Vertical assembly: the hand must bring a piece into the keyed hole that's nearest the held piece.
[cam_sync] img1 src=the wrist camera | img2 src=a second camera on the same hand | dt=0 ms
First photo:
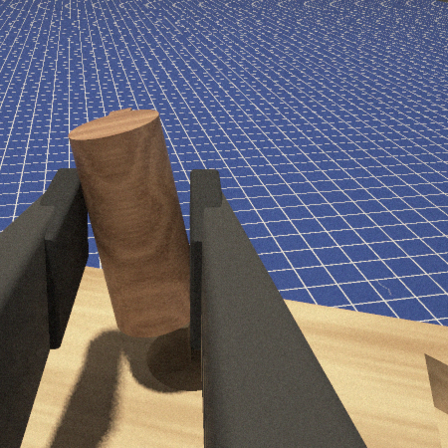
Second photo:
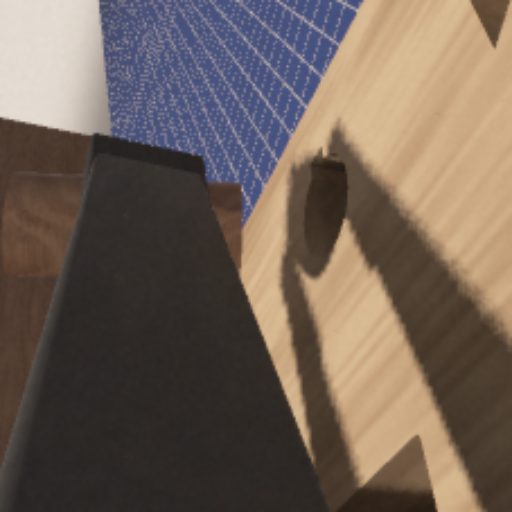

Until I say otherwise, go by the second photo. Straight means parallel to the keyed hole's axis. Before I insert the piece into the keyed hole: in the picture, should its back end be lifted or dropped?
Lifted

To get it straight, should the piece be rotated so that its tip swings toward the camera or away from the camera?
Away from the camera

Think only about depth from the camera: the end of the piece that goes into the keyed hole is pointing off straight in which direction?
Toward the camera

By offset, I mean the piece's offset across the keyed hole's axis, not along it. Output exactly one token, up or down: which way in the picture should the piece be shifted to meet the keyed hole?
up

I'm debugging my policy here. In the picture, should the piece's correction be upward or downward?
Upward

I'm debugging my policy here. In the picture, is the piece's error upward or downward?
Downward
